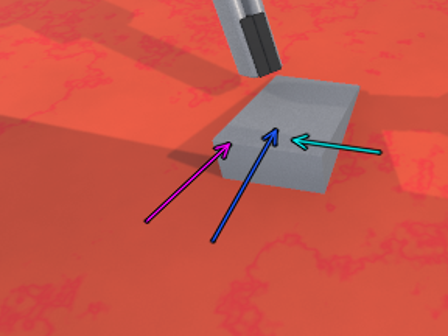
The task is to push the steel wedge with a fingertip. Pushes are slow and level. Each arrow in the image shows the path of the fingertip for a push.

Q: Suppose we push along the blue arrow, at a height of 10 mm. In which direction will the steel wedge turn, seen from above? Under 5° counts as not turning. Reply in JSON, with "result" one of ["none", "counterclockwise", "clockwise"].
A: {"result": "clockwise"}
